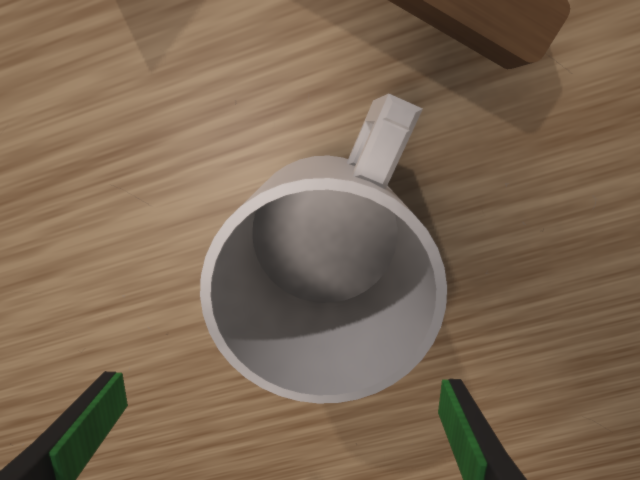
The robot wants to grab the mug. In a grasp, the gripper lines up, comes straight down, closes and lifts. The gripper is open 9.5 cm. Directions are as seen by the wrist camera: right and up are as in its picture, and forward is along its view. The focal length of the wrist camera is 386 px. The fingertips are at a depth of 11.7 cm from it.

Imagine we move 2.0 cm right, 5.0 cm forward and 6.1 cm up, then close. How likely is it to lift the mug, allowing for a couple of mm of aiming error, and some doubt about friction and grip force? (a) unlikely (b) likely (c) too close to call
b
